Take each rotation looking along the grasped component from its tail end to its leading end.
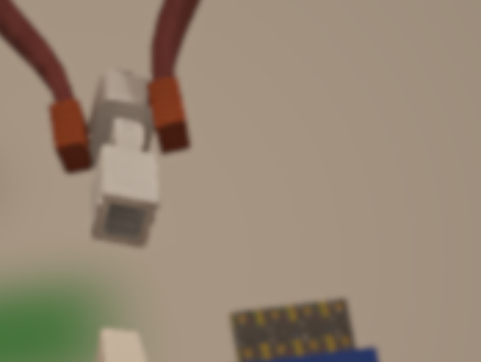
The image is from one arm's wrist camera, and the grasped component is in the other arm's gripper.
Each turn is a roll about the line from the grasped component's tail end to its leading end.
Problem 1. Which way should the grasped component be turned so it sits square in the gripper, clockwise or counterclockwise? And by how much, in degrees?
26 degrees clockwise
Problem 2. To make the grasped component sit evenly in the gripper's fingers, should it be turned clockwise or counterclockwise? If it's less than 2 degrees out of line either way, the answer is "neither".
Clockwise
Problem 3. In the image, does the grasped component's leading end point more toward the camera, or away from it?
Toward
